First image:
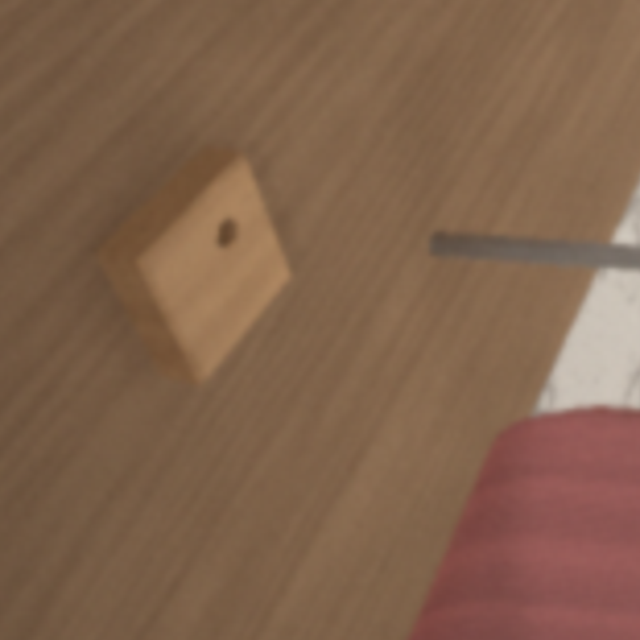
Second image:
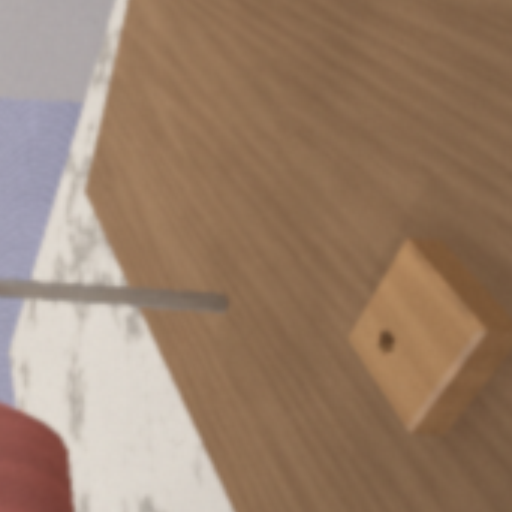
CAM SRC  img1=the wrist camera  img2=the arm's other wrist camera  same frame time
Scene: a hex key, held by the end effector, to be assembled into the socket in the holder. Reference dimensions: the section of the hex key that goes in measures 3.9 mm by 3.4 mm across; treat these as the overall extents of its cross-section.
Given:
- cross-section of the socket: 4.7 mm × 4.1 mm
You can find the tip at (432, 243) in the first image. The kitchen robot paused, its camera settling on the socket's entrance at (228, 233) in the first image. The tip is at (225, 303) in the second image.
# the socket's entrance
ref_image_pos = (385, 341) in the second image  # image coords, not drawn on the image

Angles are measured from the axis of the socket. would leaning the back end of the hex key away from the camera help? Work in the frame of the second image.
no

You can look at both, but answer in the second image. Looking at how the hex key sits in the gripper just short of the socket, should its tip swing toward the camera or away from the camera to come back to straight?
Its tip should swing 7° away from the camera.

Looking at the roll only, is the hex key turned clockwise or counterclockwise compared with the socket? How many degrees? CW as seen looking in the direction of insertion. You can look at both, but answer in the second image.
Can't tell exactly from this view: somewhere between 21° clockwise and 16° counterclockwise. A closer look or another angle would help.

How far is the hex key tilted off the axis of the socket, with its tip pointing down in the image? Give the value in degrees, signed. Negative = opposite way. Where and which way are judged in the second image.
2

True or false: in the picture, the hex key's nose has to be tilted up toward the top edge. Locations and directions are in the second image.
True

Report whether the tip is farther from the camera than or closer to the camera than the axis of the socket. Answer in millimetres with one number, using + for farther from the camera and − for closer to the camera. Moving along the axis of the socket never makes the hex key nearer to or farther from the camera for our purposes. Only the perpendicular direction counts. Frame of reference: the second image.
3.9
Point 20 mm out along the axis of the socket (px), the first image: (352, 256)
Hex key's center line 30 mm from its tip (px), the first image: (625, 257)
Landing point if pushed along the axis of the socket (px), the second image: (370, 309)
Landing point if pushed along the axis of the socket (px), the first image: (259, 211)
